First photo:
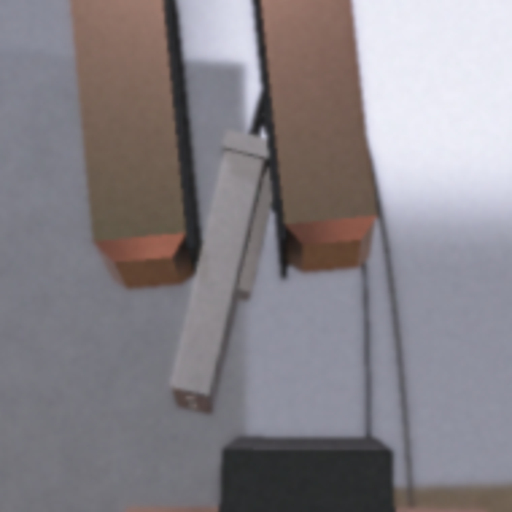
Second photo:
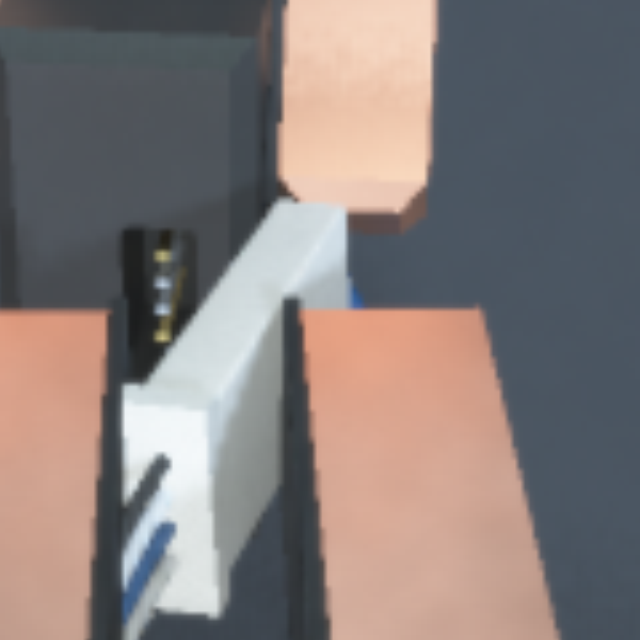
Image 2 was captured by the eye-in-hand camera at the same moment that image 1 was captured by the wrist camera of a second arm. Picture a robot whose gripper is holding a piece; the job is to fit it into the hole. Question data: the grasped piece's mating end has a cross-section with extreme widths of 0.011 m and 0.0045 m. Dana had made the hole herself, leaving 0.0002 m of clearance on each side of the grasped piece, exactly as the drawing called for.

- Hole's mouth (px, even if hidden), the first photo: (287, 461)
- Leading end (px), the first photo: (191, 403)
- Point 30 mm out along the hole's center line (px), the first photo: (289, 208)
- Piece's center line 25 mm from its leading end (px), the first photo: (241, 188)
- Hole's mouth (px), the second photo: (159, 307)
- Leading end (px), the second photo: (315, 281)
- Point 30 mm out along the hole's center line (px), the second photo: (95, 553)
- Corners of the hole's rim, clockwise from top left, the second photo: (119, 226), (196, 229), (198, 384), (125, 381)
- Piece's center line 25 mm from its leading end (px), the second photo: (189, 476)
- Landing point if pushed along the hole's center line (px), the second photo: (320, 243)
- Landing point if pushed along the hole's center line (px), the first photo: (191, 453)
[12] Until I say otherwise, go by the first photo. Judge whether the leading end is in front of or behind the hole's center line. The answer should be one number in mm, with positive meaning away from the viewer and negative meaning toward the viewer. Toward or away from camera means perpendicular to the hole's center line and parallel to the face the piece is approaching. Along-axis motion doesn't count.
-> -4.6
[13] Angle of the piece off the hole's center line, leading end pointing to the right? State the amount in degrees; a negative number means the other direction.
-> -12
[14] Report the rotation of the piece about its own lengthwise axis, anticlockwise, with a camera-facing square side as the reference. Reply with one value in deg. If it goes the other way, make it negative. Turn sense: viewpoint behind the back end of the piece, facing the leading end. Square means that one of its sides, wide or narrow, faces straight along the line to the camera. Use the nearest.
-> -5
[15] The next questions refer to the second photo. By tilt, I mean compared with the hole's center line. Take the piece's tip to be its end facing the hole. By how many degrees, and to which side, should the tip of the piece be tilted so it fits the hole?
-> 12° to the left
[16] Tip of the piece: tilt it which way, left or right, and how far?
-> 12° to the left
